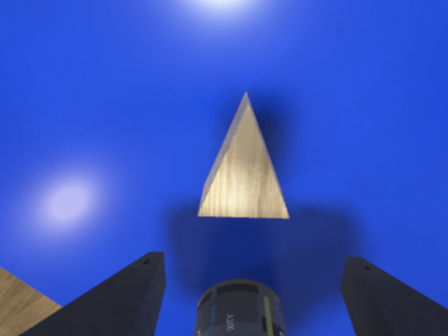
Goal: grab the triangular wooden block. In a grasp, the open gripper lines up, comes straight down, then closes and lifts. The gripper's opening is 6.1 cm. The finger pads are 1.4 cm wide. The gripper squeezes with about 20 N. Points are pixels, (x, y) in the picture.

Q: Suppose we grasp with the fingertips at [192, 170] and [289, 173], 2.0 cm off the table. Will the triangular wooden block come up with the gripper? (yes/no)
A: yes
